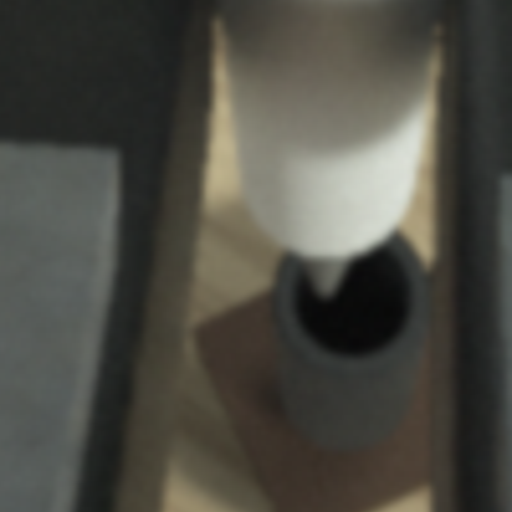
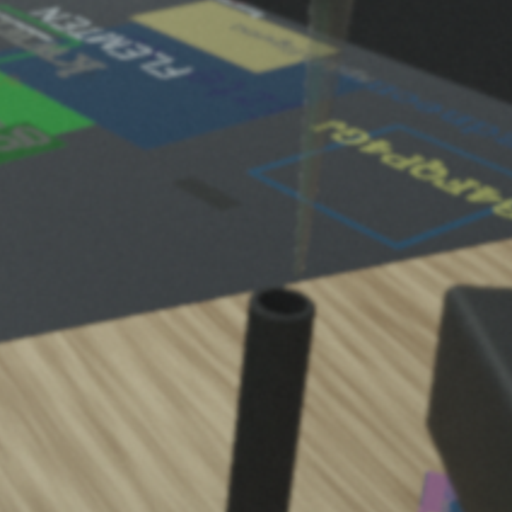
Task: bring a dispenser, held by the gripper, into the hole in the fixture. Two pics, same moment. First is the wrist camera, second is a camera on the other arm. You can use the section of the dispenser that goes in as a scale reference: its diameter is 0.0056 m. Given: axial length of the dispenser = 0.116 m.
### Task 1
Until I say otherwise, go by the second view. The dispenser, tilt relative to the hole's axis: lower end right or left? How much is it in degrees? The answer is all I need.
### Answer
0°
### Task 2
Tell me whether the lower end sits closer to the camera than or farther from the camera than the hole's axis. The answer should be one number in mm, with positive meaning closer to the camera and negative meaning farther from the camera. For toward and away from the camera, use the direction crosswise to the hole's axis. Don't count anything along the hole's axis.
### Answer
0.6
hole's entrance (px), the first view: (352, 296)
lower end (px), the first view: (324, 285)
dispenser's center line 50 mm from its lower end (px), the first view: (326, 149)
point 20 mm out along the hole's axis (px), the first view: (355, 251)
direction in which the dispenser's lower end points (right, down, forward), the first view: [0.03, 0.34, 0.94]
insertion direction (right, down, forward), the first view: [0.03, 0.34, 0.94]
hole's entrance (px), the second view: (282, 301)
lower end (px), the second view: (297, 274)
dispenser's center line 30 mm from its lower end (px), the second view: (321, 81)
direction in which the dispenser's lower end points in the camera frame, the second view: [-0.03, 0.91, 0.41]
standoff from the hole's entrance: 5.1 mm
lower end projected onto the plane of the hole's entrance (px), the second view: (293, 305)
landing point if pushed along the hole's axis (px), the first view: (324, 296)
